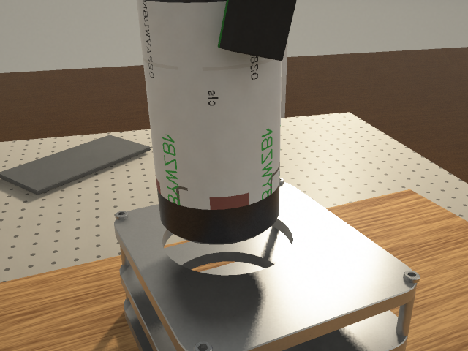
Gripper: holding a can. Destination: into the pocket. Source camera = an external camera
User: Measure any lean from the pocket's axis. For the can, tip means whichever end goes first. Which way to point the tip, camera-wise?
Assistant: Toward the camera.

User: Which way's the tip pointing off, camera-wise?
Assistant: Away from the camera.

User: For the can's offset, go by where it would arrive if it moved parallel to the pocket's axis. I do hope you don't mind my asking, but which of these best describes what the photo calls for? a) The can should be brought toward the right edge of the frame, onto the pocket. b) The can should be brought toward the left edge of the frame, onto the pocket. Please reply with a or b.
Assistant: a

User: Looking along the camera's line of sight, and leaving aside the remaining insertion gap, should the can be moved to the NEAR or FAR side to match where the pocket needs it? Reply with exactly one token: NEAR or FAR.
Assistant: FAR

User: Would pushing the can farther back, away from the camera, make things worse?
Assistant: No

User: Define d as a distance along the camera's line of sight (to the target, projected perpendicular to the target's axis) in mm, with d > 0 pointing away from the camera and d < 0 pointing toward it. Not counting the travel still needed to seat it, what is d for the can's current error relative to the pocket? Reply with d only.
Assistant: -4.3
